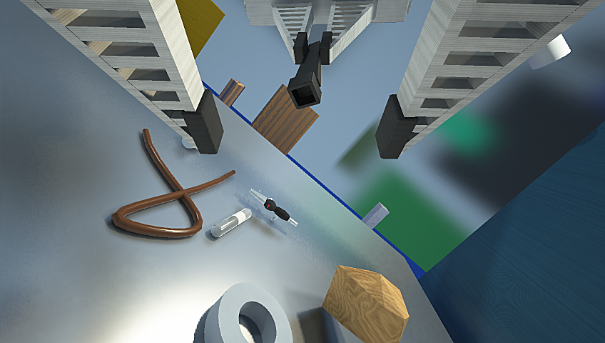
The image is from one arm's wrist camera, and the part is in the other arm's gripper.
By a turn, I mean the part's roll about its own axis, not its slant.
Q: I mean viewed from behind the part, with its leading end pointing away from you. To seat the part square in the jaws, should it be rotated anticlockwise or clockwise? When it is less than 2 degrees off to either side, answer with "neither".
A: anticlockwise
